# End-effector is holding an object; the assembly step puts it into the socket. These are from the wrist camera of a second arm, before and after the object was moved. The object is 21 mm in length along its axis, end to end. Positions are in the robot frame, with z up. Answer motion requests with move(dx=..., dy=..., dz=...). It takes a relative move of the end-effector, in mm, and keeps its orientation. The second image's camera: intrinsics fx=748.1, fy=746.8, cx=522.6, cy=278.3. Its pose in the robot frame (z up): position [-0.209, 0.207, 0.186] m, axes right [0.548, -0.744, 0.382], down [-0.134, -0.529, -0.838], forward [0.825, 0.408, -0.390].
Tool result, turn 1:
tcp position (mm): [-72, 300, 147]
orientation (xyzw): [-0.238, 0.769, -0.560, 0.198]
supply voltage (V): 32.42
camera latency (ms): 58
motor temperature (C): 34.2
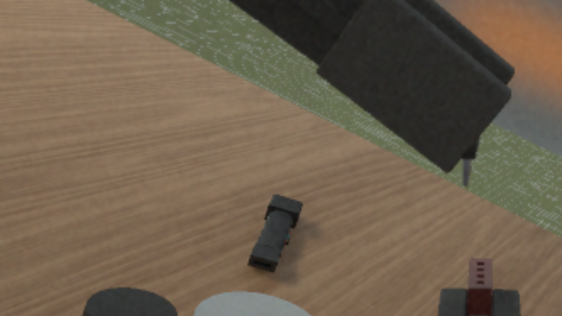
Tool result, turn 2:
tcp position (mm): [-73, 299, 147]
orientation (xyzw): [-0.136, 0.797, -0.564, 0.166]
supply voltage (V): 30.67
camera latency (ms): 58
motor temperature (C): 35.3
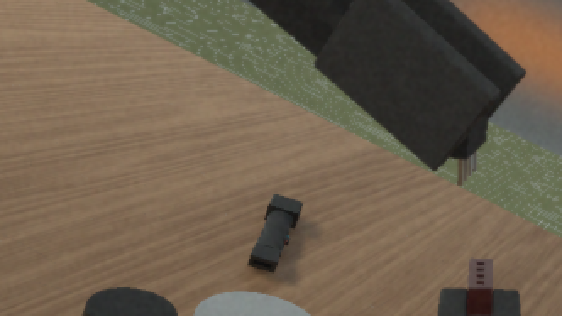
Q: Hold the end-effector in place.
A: move(dx=0, dy=0, dz=0)
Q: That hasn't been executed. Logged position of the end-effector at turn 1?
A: [-72, 300, 147]
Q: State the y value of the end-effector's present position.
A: 299
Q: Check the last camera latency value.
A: 58 ms
